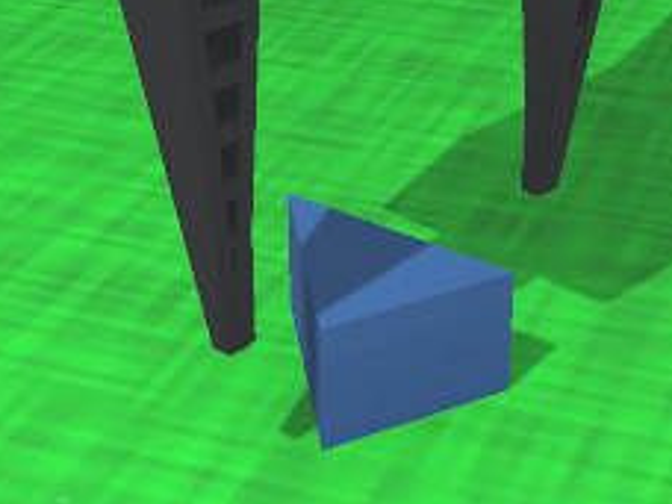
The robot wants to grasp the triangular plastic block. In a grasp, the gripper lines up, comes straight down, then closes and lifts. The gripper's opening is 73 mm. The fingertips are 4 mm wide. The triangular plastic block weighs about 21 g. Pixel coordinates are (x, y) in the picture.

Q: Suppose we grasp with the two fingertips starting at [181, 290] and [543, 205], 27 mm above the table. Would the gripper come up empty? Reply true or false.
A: true
